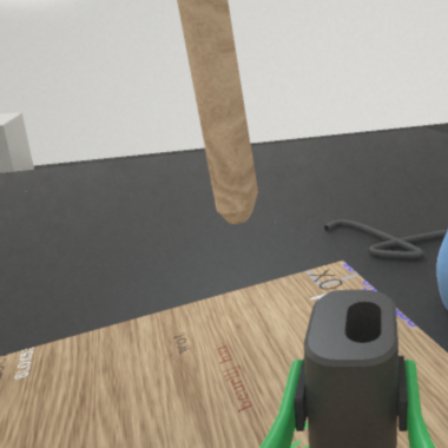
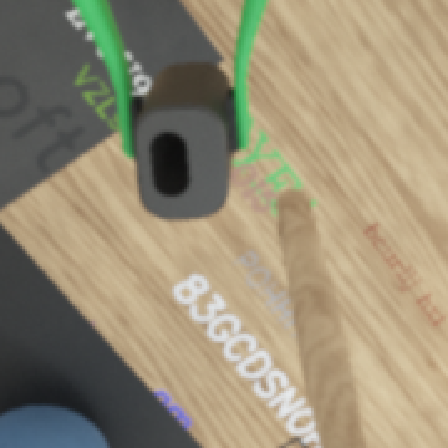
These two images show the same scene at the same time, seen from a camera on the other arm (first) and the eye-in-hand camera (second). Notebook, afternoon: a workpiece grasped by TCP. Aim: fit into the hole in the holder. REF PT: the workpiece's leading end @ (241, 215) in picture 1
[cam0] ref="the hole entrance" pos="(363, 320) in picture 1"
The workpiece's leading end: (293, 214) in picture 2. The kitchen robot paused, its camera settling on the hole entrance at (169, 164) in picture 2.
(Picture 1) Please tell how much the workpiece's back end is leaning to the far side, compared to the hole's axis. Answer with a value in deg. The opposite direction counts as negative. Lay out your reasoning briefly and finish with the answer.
Leading end at (241, 215)
30 mm back along its center line: (219, 90)
If it were straight, that would be at (230, 89)
The difference has a component of 0.6 px to the near side
At about 0.79 px/mm, that's 0.6 / 0.79 = 0.8 mm
Its back end leans asin(0.8 / 30) = 2° that way, so its leading end points to the far side
Final answer: -2
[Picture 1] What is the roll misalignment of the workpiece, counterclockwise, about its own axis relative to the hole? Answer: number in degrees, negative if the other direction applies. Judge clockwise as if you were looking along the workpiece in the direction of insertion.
4
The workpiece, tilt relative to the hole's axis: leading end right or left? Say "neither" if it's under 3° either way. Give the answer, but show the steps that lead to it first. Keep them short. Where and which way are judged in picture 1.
Leading end at (241, 215)
30 mm back along its center line: (219, 90)
If it were straight, that would be at (230, 89)
The difference has a component of 10.2 px left
At about 4.74 px/mm, that's 10.2 / 4.74 = 2.2 mm
Its back end leans asin(2.2 / 30) = 4° that way, so its leading end points right
Final answer: right
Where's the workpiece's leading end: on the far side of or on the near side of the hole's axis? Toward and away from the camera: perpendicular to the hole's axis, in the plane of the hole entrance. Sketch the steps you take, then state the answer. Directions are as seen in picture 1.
Picture 1: leading end at (241, 215), hole at (363, 320)
Picture 2: leading end at (293, 214), hole at (169, 164)
Let g be the gap along the axis, d the offset away from picture 1's camera, and s the offset to the right in picture 1
s ≈ -28.2 mm
In picture 1 it looks 24.3 mm out along the axis: 0.82 g + 0.56 d + 0.08 s = 24.3
In picture 2 it looks 4.1 mm out along the axis: 0.39 g + 0.8 d + 0.46 s = 4.1
Solving: g = 26.7 mm, d = 8.3 mm
Final answer: far side
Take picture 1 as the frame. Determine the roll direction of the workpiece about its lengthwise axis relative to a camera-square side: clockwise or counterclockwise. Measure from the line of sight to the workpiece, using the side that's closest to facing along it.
clockwise
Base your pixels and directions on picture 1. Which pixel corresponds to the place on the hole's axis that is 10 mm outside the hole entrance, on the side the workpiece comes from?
(363, 284)
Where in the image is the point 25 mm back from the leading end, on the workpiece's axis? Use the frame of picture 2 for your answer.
(304, 265)
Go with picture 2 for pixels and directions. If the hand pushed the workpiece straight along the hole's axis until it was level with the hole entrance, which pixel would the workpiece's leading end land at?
(291, 167)
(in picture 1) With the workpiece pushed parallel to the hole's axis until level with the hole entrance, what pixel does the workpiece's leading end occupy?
(249, 313)
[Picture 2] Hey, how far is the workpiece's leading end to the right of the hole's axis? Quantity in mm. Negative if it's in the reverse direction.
29.4
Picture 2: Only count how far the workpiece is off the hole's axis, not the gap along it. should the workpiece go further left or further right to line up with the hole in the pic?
further left
